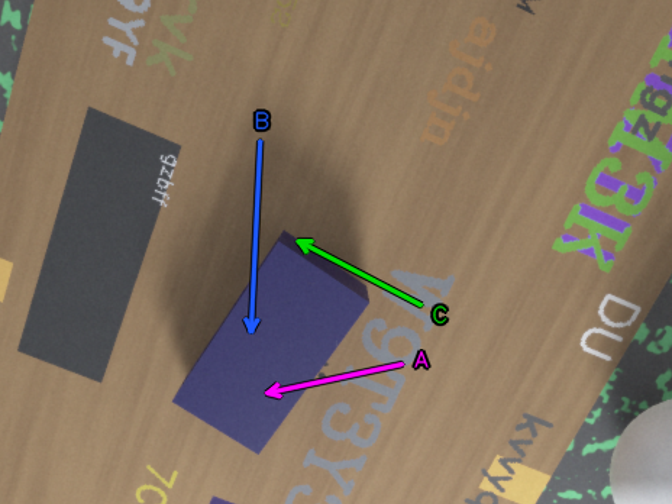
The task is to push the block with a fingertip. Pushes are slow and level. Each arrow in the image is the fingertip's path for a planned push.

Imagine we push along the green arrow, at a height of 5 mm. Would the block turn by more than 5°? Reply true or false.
true
